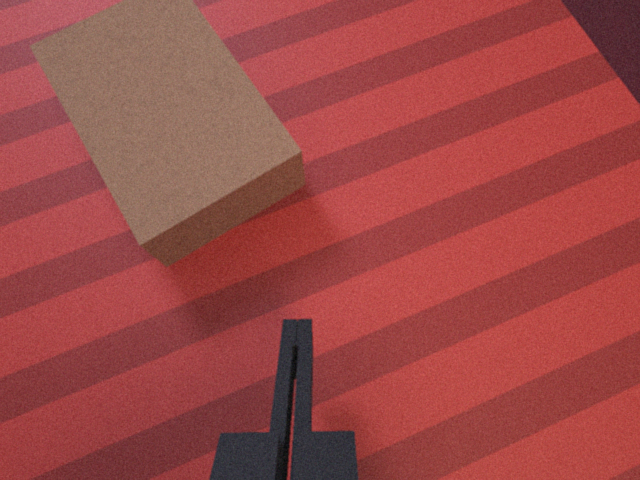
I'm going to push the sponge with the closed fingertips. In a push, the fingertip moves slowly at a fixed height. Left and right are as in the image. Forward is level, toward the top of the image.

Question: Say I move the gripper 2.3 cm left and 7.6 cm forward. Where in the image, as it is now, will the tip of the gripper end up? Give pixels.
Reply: [243, 143]

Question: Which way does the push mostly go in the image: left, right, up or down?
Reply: up

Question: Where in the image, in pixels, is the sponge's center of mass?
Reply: [170, 116]

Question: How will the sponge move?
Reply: It slides, and turns counterclockwise by about 10° (seen from above).
